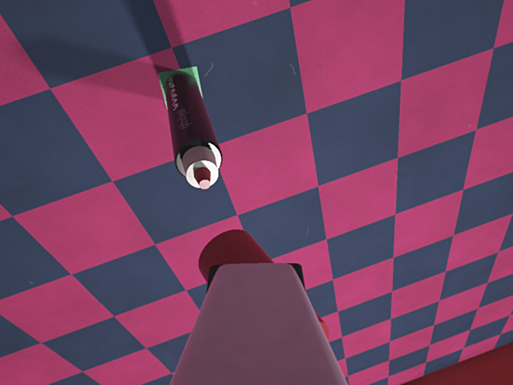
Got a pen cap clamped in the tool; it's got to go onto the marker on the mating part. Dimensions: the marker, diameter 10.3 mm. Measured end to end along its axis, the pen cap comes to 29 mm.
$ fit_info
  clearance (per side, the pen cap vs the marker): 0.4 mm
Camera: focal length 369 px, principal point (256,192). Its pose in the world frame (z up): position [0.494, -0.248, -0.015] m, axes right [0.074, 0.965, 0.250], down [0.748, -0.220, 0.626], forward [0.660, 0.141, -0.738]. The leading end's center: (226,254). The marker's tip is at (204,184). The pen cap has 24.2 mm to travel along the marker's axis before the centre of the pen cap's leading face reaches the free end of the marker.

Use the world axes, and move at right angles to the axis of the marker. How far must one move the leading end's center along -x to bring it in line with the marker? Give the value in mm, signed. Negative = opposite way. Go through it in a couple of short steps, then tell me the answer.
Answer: Move right ≈ -1.1 mm, along [-0.03, 1.00, 0.00]
Move to the far side ≈ -4.1 mm, along [1.00, 0.03, 0.08]
x: -1.1 × -0.03 + -4.1 × 1.0 = -4.1 mm
Answer: 4.1

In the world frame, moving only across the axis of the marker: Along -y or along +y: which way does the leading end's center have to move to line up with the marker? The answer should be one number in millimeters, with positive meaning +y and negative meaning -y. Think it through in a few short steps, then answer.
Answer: Move right ≈ -1.1 mm, along [-0.03, 1.00, 0.00]
Move to the far side ≈ -4.1 mm, along [1.00, 0.03, 0.08]
y: -1.1 × 1.0 + -4.1 × 0.03 = -1.2 mm
Answer: -1.2

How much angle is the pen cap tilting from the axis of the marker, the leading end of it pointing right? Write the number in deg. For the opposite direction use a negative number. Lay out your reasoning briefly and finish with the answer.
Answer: Leading end at (226,254)
10 mm back along its center line: (246,282)
If it were straight, that would be at (235,287)
The difference has a component of 12.6 px right
At about 4.71 px/mm, that's 12.6 / 4.71 = 2.7 mm
Its rear end leans asin(2.7 / 10) = 16° that way, so its leading end points left
Answer: -16

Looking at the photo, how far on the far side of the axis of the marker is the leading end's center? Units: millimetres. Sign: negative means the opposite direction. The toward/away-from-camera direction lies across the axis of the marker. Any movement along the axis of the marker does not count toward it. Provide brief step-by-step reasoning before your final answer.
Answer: Leading end at (226,254), marker at (204,184)
Gap along the axis ≈ 24.2 mm
Pushed straight on, it lands at (211,194)
Its miss has a component of 11.7 px to the far side
Scale that way ≈ 2.89 px/mm
Offset = 11.7 / 2.89 = 4.0 mm
Answer: 4.0

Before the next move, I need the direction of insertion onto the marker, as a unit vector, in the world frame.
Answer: [0.08, 0.00, -1.00]

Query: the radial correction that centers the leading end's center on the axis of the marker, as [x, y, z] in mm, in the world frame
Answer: [-4.0, -1.2, -0.3]
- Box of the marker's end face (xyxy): [199, 179, 210, 189]
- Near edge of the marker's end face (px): (203,180)
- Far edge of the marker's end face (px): (205,188)
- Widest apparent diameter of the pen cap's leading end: 62 px
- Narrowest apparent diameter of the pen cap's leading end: 41 px
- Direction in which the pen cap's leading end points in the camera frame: [-0.49, -0.49, 0.72]
